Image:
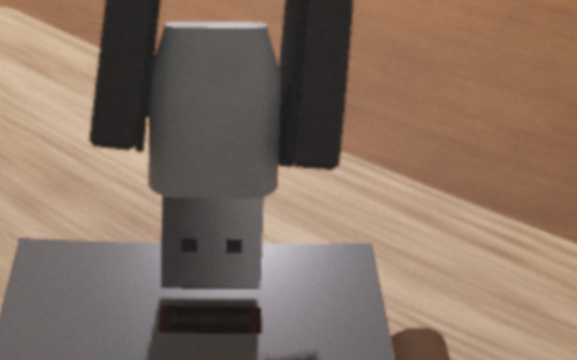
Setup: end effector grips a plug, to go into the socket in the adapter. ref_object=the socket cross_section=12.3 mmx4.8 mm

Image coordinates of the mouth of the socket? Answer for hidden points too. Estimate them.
(210, 319)
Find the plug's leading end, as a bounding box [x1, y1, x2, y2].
[159, 276, 260, 290]
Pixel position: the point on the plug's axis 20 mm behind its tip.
(214, 124)
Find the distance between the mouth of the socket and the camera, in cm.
12.3 cm
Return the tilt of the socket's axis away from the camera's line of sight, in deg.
46
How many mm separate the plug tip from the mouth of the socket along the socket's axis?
2.2 mm
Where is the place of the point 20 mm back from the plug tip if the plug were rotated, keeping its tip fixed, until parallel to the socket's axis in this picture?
(214, 150)
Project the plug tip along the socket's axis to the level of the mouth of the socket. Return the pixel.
(209, 296)
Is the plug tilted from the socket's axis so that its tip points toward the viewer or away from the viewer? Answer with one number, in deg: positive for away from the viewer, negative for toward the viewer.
-21
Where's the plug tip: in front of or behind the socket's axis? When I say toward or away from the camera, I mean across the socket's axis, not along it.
behind
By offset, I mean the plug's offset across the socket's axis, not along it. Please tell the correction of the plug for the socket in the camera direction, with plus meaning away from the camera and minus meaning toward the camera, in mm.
-4.2 mm
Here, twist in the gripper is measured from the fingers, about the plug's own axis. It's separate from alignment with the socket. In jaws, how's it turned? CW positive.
+3°
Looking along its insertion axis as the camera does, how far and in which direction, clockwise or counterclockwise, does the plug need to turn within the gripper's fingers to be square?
It needs to turn 3° counterclockwise in the fingers.
